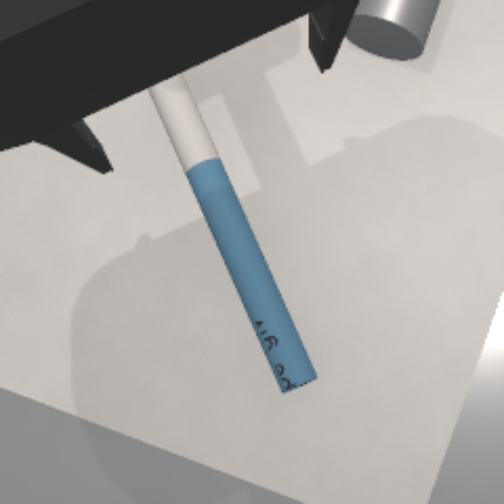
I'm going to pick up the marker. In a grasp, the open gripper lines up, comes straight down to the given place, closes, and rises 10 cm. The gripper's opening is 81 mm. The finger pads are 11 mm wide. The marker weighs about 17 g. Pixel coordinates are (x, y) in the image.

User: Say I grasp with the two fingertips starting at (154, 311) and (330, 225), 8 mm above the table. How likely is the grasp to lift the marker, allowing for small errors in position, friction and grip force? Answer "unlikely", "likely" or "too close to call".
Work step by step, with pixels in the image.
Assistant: Way in: clear.
The fingers overlap it by 8 mm from their tips.
Width at the pads: 15 mm
Once gripped, the pads press on it head-on.
Weight: about 17 g
Center of mass: (231, 231), 16 mm horizontally from the middle of where it's gripped
The pads can hold that.
Answer: likely
